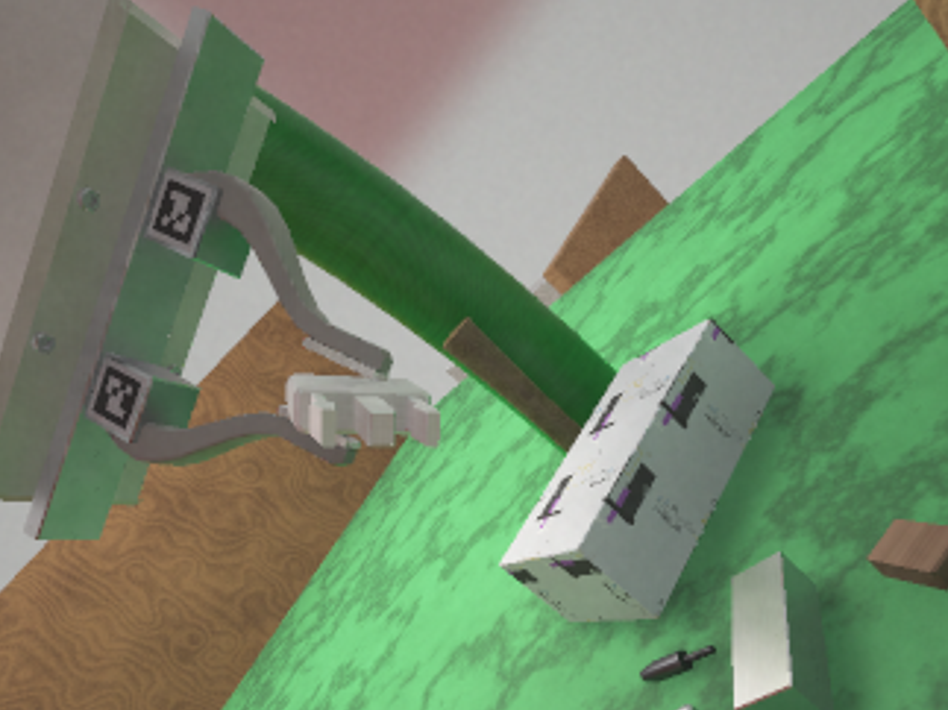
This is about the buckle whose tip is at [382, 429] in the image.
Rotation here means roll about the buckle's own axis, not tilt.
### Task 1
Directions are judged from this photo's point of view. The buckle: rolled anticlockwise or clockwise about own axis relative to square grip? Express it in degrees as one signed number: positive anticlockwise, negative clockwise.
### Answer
21
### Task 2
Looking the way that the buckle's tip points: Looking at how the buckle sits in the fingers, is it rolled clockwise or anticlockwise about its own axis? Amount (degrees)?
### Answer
clockwise, 21°
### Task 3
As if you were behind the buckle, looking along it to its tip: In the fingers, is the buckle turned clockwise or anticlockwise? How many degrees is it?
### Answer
clockwise, 21°
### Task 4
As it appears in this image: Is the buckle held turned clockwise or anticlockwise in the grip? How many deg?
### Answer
anticlockwise, 21°
